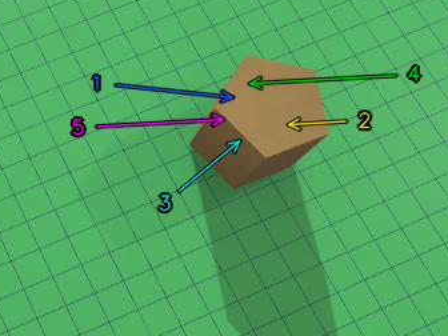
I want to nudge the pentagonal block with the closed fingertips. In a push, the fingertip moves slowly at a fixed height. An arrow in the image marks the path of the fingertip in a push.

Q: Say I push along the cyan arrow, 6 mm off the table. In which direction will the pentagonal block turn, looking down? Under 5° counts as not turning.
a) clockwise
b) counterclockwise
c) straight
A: c
